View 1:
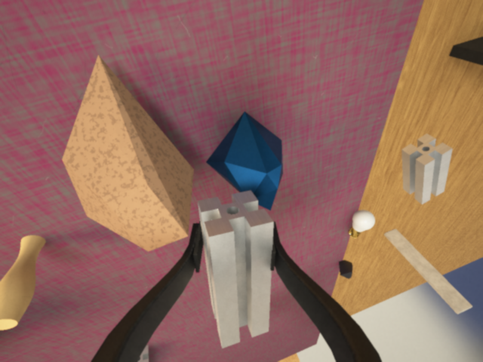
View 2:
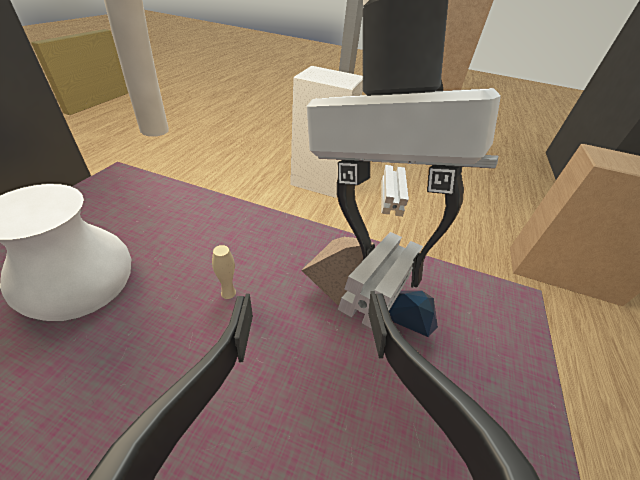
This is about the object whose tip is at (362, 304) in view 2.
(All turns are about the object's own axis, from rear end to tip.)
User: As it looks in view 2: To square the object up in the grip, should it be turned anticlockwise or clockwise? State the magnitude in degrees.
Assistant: anticlockwise, 16.3 degrees
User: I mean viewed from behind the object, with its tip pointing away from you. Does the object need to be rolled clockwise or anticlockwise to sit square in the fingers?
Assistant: clockwise
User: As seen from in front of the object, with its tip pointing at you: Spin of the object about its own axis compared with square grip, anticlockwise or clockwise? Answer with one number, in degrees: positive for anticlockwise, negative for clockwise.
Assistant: -16.3
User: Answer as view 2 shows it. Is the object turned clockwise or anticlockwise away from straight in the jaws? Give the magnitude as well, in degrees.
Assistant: clockwise, 16.3 degrees
